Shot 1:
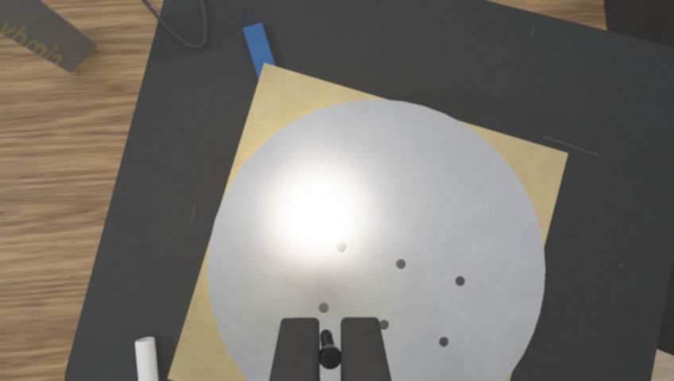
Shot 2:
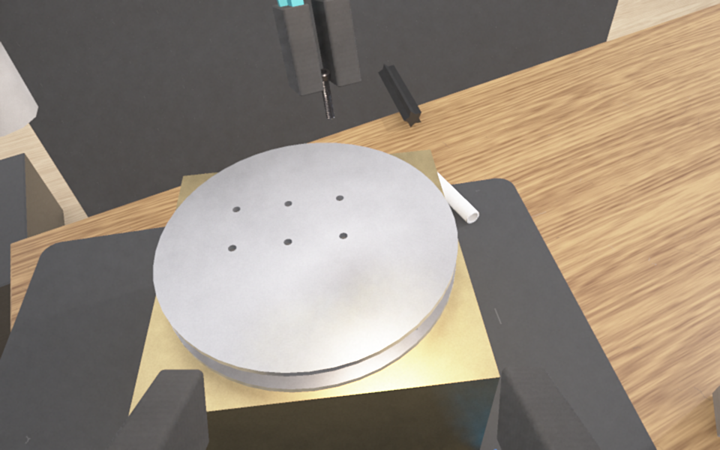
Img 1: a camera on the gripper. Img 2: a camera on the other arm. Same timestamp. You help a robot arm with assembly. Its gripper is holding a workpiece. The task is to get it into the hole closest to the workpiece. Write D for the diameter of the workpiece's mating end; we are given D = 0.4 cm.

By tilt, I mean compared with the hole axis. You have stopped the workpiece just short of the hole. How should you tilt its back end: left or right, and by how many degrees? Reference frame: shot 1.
Left, 2°
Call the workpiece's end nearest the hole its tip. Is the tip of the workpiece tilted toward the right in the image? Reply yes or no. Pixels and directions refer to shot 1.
no
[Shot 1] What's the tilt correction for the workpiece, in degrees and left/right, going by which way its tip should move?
2° right
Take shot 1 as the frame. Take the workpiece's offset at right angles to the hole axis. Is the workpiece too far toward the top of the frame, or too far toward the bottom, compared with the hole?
Too far toward the top
